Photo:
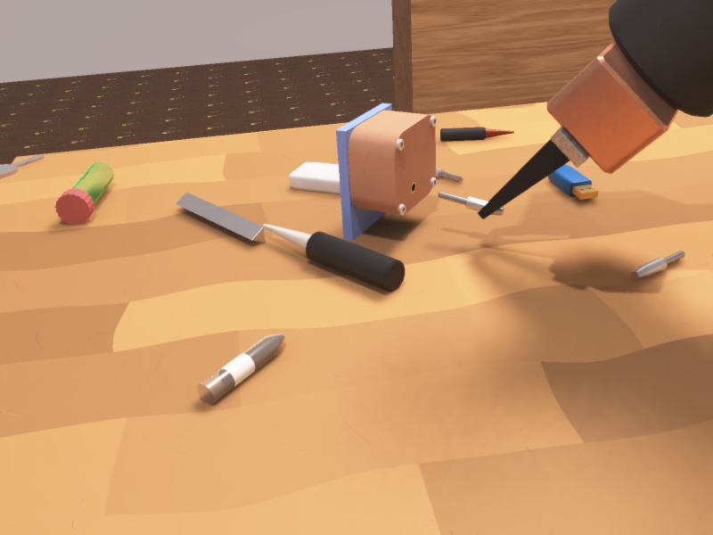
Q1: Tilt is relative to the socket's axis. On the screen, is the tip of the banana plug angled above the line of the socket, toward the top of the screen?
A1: Yes
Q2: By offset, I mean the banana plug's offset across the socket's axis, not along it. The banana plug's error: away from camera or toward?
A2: Away from the camera.
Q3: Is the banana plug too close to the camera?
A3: No.
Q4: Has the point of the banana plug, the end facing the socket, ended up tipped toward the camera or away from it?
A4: Toward the camera
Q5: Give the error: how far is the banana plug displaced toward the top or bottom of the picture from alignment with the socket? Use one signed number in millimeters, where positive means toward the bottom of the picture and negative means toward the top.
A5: +2 mm
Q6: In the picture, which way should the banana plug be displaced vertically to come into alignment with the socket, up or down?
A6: Up
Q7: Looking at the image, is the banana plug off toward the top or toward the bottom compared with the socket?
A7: It's off toward the bottom of the image.
